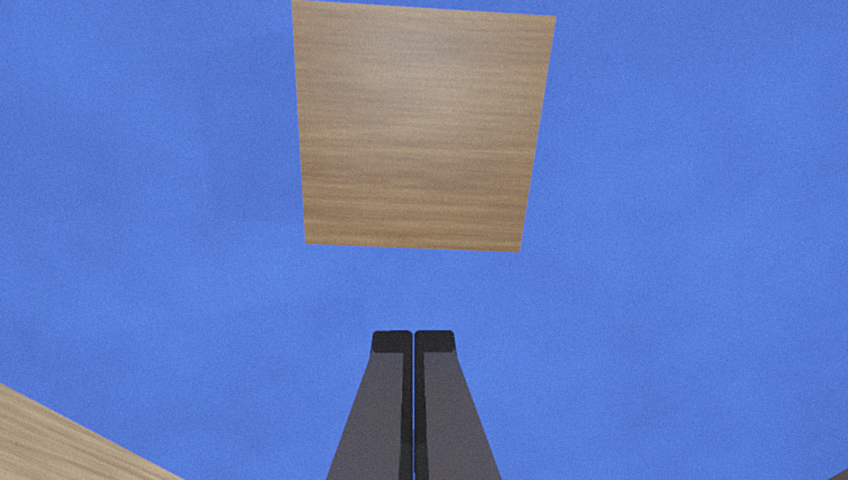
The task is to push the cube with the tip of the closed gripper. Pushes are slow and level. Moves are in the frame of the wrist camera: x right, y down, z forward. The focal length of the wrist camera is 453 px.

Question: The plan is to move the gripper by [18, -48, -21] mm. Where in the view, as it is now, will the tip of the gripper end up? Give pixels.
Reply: [493, 161]

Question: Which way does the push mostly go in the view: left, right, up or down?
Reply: up

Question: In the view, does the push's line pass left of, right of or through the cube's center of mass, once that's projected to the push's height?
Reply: Right of it

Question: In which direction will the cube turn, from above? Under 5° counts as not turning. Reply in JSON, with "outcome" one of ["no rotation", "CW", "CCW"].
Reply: {"outcome": "CCW"}

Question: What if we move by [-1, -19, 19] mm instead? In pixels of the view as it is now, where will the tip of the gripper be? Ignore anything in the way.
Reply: [410, 280]

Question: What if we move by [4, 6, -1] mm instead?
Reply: [426, 379]
